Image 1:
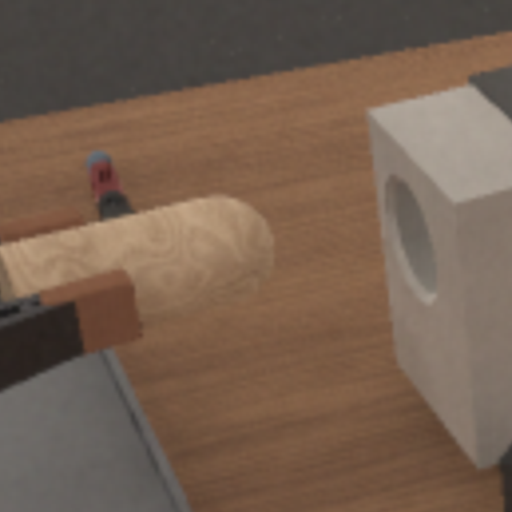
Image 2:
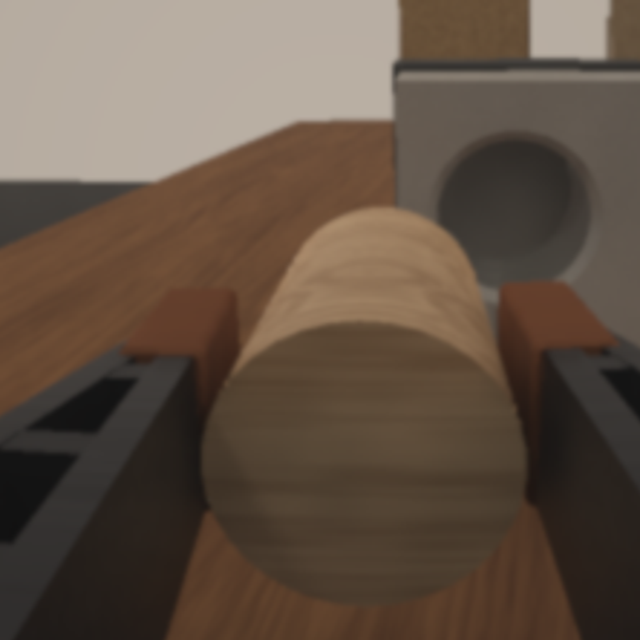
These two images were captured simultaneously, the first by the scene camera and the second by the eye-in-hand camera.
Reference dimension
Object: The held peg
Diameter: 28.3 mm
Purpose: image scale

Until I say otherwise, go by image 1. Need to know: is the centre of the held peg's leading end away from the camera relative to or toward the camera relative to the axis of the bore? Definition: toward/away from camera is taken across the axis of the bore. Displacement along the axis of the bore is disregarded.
Away
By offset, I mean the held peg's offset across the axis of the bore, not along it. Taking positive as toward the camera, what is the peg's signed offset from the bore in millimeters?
-22 mm
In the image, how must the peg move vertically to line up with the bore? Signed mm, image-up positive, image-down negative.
-10 mm
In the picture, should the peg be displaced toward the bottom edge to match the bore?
Yes
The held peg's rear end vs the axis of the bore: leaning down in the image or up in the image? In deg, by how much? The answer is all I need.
Up, 1°
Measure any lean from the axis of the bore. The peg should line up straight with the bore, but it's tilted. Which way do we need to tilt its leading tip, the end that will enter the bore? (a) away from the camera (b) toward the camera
b
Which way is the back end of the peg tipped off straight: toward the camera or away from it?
The back end is tipped toward the camera.
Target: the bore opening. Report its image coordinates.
(410, 239)
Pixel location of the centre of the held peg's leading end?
(270, 238)
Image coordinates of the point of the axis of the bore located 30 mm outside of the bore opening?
(298, 270)
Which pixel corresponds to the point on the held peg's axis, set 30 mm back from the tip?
(157, 266)
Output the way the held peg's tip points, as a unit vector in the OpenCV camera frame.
[0.87, -0.26, 0.42]
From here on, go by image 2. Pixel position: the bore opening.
(515, 219)
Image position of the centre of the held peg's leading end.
(383, 280)
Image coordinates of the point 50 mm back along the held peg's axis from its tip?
(370, 401)
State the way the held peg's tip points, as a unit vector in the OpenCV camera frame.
[0.08, -0.15, 0.99]
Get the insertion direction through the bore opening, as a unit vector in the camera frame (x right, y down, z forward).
[0.11, -0.19, 0.98]
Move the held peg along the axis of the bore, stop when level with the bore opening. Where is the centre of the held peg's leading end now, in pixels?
(392, 235)
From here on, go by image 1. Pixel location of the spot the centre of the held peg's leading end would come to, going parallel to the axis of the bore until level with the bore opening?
(377, 209)
